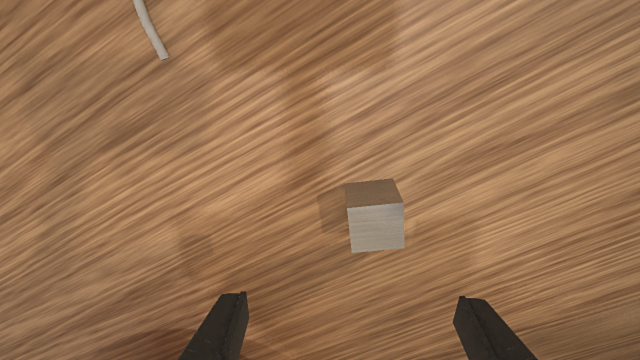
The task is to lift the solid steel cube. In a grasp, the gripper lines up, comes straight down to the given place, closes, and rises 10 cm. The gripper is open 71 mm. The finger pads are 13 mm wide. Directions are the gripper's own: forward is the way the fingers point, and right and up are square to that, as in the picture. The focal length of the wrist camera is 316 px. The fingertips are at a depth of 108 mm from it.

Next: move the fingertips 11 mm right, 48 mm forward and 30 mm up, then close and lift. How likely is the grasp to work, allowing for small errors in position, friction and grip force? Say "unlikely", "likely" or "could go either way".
unlikely
